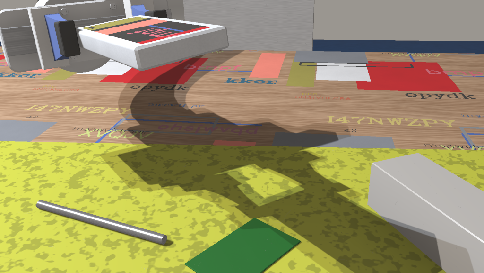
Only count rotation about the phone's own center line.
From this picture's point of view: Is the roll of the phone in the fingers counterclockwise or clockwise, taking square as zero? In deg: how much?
4.2° counterclockwise
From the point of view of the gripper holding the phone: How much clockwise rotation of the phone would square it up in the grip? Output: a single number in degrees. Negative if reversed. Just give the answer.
-4.2
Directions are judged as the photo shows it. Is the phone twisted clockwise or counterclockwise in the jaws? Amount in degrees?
4.2° counterclockwise
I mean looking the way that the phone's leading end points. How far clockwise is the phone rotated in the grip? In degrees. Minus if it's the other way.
+4.2
